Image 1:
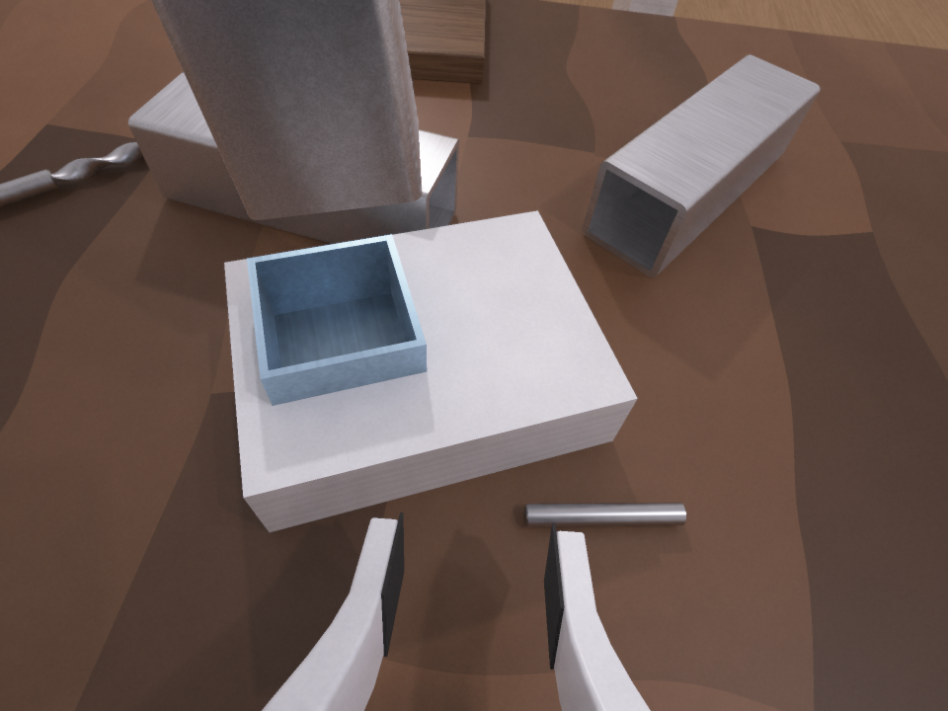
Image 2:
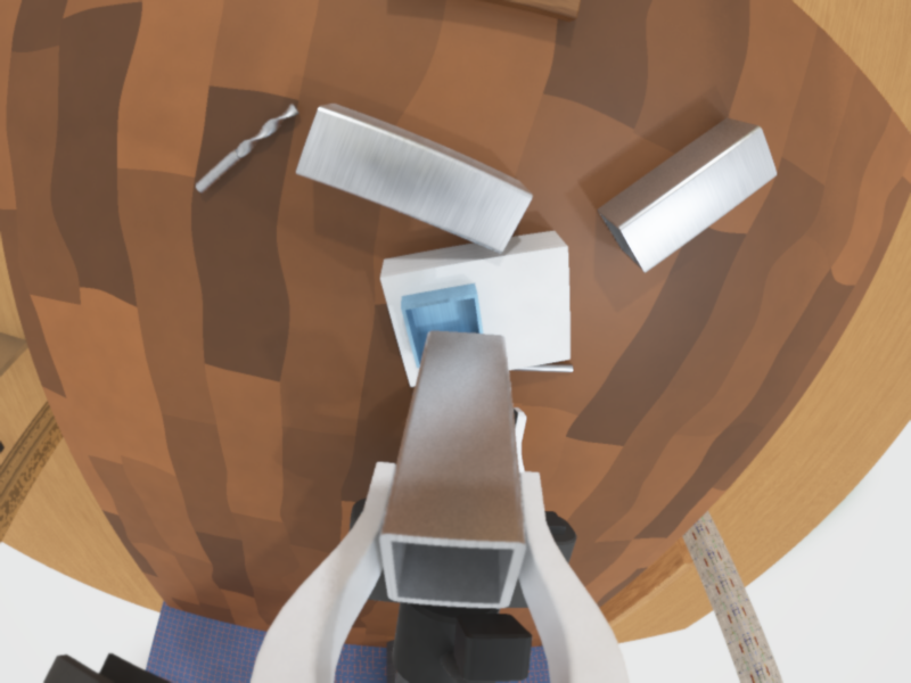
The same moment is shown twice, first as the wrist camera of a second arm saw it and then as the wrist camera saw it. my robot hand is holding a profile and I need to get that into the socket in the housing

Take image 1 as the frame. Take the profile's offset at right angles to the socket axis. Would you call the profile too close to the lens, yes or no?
No
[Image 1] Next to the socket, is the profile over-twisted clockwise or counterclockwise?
clockwise
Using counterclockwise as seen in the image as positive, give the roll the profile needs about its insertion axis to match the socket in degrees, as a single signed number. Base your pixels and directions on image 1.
12
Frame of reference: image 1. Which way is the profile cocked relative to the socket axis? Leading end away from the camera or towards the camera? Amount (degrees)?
Towards, 7 deg
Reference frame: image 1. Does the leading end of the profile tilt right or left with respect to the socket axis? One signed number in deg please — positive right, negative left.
6
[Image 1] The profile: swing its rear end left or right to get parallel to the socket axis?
Right
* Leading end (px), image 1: (340, 163)
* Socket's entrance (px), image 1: (332, 299)
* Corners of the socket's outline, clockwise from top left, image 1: (255, 262), (386, 240), (416, 339), (268, 370)
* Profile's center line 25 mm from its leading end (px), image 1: (298, 17)
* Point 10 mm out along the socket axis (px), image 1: (326, 269)
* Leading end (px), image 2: (464, 366)
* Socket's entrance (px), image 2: (445, 332)
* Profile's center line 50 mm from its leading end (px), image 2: (459, 451)
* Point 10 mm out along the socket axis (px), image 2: (446, 344)
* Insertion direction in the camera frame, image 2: [-0.07, -0.55, 0.83]
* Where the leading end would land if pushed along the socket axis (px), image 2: (458, 323)
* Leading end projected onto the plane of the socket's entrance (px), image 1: (358, 281)
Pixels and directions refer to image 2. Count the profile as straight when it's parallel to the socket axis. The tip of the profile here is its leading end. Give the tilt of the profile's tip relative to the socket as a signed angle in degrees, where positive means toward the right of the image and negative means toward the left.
+6°
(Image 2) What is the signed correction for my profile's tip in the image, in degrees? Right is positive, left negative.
-6°
